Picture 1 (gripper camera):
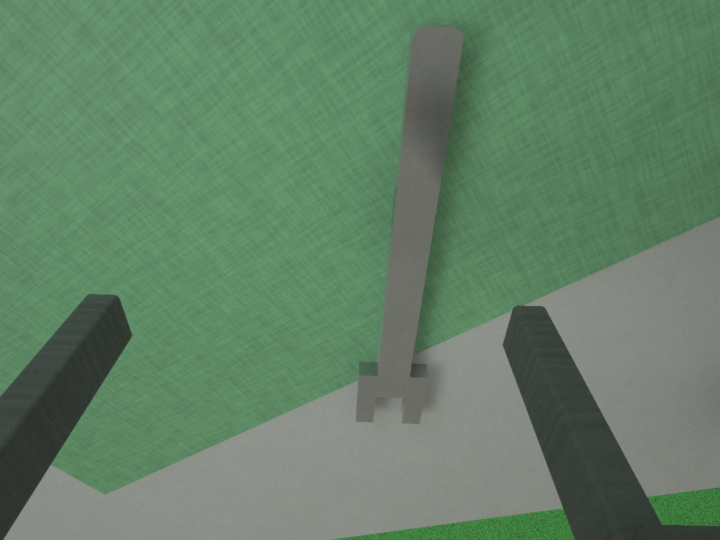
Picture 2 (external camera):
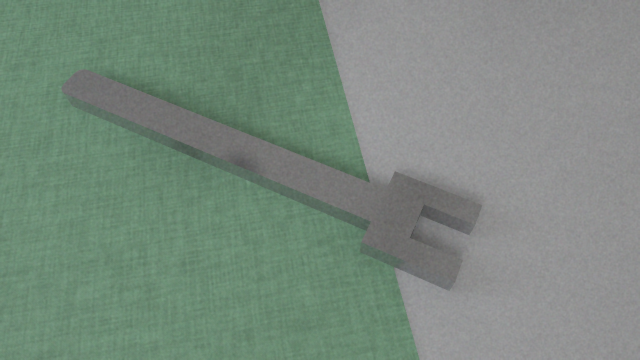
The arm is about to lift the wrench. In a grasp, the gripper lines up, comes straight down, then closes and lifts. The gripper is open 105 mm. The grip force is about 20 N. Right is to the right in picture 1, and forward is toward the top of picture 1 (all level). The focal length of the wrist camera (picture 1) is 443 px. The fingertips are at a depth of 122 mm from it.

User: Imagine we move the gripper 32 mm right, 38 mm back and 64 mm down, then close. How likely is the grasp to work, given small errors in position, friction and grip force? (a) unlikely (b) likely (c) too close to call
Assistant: b

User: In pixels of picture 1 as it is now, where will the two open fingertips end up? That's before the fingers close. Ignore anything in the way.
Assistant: [287, 290] and [523, 296]

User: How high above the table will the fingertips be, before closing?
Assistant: 6 mm

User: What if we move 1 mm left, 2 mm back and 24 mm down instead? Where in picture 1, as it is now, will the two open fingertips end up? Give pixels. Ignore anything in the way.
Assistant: [159, 274] and [484, 283]
